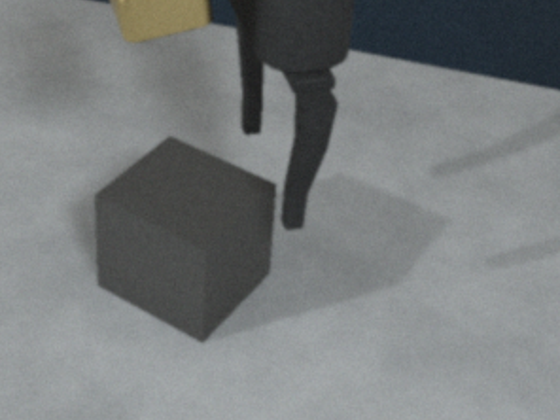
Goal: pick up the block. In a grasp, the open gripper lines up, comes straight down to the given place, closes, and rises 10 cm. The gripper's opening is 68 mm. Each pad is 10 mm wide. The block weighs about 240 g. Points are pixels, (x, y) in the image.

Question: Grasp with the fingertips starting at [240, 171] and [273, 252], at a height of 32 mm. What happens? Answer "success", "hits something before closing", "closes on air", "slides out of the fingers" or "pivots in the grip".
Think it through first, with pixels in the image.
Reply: Way in: clear.
The fingers overlap it by 30 mm from their tips.
They meet a corner or a slope.
That's too steep for friction to hold.
Answer: slides out of the fingers
